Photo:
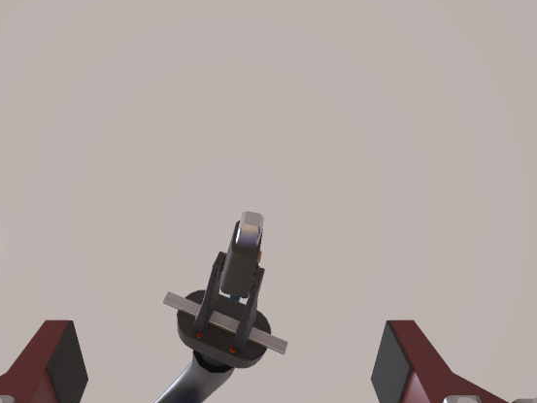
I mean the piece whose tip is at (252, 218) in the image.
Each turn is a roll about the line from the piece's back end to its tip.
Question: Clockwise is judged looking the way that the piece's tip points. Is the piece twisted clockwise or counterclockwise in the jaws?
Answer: clockwise
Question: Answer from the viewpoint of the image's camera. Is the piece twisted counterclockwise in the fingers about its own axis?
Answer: yes
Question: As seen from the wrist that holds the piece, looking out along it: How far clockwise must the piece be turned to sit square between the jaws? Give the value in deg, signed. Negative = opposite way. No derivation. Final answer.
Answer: -12
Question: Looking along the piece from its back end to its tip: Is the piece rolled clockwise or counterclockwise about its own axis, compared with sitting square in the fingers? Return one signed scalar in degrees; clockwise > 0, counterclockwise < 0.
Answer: +12
